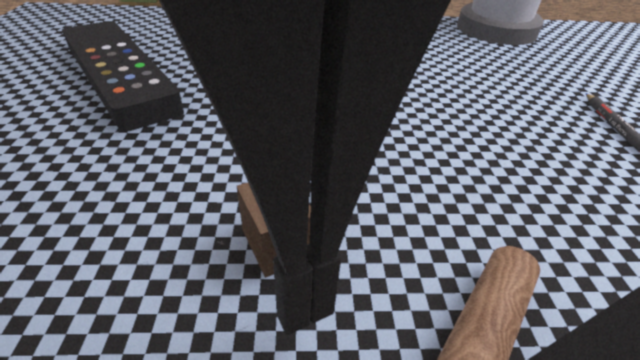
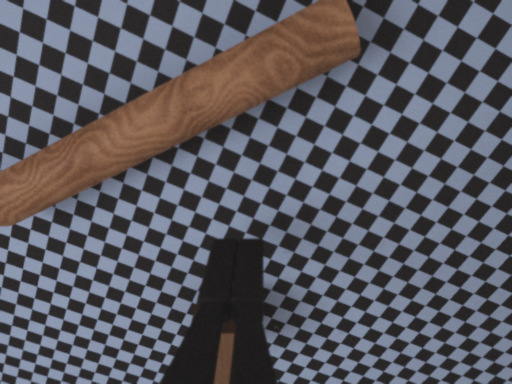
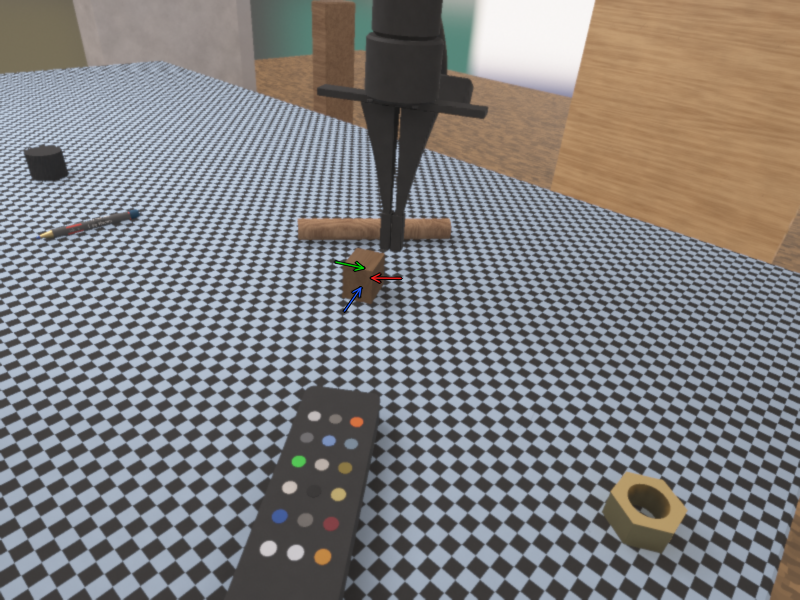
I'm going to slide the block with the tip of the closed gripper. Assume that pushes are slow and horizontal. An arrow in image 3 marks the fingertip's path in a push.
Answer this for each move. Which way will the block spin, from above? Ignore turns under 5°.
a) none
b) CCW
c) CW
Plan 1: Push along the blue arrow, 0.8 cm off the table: a
